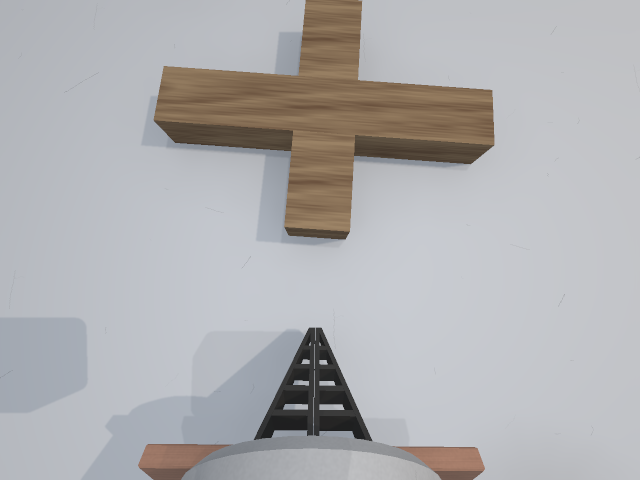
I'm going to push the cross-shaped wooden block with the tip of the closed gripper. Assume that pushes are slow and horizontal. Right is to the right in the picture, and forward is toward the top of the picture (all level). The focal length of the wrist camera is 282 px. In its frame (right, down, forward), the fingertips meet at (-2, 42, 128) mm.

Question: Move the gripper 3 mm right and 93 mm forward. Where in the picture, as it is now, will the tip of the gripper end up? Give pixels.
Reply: (322, 143)

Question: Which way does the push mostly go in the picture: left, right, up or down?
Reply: up

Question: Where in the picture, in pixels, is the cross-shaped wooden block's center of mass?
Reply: (325, 117)

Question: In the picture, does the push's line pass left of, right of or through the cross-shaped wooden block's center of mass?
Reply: Through it

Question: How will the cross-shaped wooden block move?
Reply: It slides along with almost no turn.

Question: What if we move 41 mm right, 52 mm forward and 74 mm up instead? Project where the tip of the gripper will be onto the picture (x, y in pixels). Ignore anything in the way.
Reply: (491, 146)

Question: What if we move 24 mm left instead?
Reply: (262, 331)
